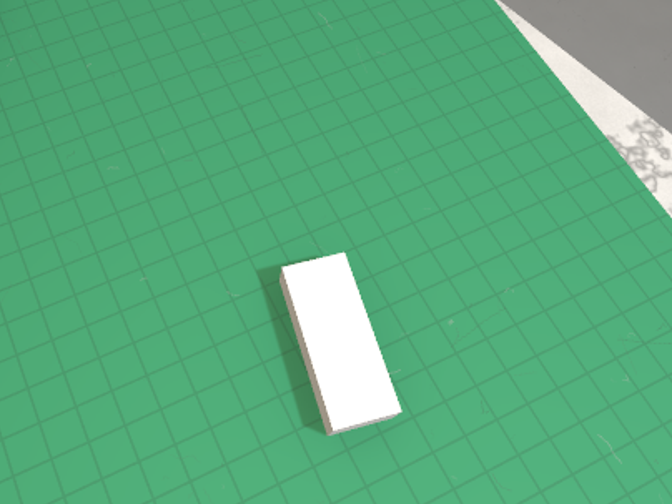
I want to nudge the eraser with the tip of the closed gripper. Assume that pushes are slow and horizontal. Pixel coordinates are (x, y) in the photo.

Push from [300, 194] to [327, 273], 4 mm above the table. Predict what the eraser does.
It slides along with almost no turn.
